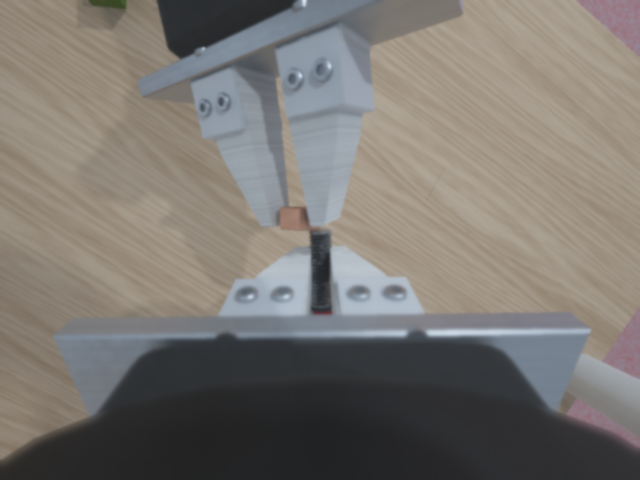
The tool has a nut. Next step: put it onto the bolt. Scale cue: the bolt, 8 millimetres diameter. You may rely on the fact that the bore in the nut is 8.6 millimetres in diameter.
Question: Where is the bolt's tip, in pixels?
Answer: (320, 230)
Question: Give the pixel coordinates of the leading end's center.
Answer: (300, 228)
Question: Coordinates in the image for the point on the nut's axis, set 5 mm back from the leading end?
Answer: (300, 213)
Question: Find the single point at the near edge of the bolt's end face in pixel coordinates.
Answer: (320, 232)
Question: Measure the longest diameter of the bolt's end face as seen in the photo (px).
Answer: 23
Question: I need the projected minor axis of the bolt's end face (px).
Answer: 4
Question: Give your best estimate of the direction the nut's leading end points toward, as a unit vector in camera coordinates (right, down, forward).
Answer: [-0.02, 0.99, 0.15]
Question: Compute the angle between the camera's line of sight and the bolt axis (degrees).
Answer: 79
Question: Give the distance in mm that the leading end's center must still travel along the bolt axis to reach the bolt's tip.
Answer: 1 mm
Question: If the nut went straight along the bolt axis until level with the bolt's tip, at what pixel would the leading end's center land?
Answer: (300, 231)
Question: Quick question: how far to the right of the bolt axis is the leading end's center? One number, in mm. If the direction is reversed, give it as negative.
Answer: -7
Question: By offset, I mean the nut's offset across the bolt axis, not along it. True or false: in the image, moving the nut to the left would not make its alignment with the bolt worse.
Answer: False
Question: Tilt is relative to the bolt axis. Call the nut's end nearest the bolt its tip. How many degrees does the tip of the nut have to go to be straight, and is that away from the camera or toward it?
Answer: 4°, away from the camera
